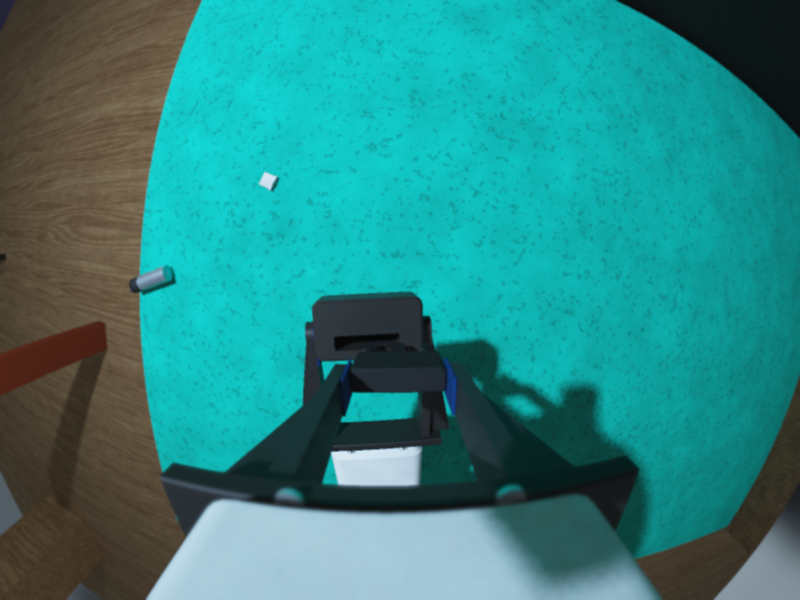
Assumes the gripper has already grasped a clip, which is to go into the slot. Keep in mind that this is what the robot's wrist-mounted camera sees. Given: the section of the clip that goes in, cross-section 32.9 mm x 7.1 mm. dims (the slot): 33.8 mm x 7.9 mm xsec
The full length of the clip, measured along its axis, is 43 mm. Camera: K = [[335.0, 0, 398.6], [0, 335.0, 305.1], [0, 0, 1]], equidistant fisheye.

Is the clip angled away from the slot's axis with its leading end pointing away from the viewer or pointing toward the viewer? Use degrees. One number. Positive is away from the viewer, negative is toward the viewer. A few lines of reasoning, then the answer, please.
If it were straight, the clip would be seen about 18° from end-on
It's seen about 16° from end-on
Its tail end leans 18 - 16 = 2° toward the viewer, so its leading end points away from the viewer
So: 2

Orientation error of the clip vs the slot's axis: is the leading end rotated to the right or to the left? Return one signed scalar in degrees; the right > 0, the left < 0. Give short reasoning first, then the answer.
Leading end at x=397, y=349
30 mm back along its center line: x=398, y=370
If it were straight, that would be at x=404, y=371
The difference has a component of 6.3 px to the left
At about 2.45 px/mm, that's 6.3 / 2.45 = 2.6 mm
Its tail end leans asin(2.6 / 30) = 5° that way, so its leading end points to the right
So: 5

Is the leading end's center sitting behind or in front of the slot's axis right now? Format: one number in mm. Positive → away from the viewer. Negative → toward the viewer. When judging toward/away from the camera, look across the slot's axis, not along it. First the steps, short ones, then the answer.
Leading end at x=397, y=349, slot at x=367, y=342
Gap along the axis ≈ 6.5 mm
Pushed straight in, it lands at x=396, y=346
Its miss has a component of 8.6 px away from the viewer
Scale that way ≈ 1.88 px/mm
Offset = 8.6 / 1.88 = 4.6 mm
So: 4.6

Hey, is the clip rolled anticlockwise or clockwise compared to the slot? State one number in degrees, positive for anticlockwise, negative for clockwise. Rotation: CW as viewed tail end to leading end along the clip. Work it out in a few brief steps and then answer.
Across its leading end, its midline runs from x=367, y=350 to x=427, y=349
Matched to the slot, that would run from x=367, y=350 to x=427, y=348
So it's rolled about 1° clockwise
So: -1

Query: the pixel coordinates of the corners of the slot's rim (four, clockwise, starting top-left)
x=333, y=336, x=399, y=332, x=400, y=347, x=334, y=351

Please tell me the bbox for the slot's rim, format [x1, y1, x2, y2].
[333, 332, 400, 351]

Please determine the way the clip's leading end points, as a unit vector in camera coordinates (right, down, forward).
[-0.01, -0.15, 0.99]

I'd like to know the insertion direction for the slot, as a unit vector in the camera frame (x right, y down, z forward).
[-0.10, -0.17, 0.98]

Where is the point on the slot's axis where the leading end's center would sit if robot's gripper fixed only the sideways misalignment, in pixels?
x=367, y=345
